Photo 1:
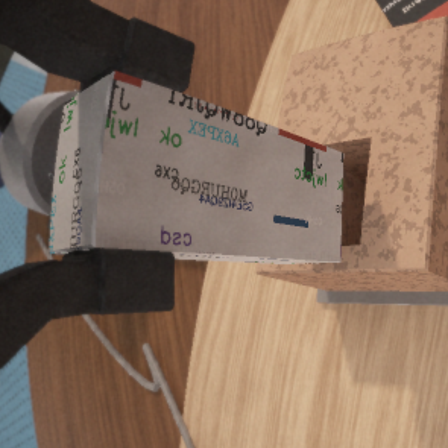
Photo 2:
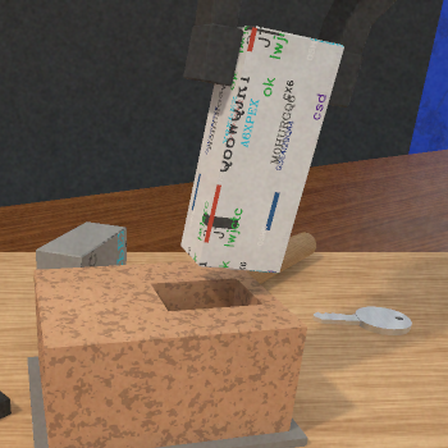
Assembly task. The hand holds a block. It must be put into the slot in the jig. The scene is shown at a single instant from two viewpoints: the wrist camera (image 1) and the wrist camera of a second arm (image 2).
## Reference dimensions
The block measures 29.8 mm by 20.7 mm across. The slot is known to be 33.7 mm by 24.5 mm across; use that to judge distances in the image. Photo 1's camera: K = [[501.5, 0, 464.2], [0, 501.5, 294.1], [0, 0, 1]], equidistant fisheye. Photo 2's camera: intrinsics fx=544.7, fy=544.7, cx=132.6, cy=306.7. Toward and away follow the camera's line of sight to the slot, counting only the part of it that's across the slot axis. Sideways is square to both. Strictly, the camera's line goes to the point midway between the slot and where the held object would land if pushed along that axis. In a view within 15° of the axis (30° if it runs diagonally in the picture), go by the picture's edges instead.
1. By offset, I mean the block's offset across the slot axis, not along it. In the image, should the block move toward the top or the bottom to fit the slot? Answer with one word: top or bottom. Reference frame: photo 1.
top
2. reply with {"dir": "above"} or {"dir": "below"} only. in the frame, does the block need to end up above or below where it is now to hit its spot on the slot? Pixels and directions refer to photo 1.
{"dir": "above"}
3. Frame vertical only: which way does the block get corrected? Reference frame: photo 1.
Toward the top
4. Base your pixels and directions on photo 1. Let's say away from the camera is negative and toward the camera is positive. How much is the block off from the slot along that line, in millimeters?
+6.1 mm
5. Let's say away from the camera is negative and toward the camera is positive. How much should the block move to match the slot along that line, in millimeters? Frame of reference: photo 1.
-6.1 mm
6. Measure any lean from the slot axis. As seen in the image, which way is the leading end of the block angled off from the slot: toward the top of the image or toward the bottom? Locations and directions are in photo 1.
top
